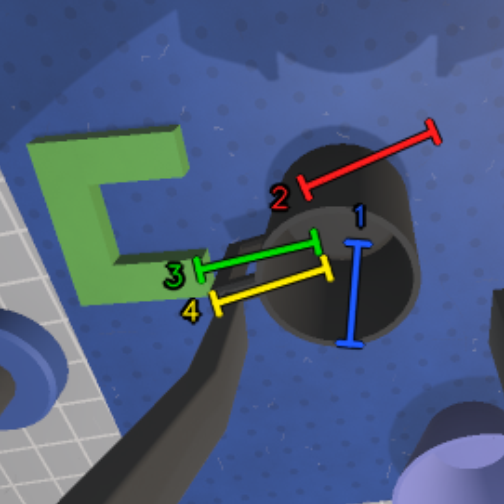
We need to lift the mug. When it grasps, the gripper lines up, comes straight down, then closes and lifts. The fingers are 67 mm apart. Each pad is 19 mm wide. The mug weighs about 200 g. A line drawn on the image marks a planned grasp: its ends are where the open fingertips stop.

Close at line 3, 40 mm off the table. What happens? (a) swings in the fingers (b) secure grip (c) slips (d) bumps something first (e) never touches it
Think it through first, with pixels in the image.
Open fingertips: [199, 270] and [316, 242]
Way in: clear.
The fingers overlap it by 39 mm from their tips.
Width at the pads: 32 mm
Once gripped, the pads press on it head-on.
Weight: about 200 g
Center of mass: [330, 235], 41 mm horizontally from the middle of where it's gripped
The pads can hold that.
Answer: b
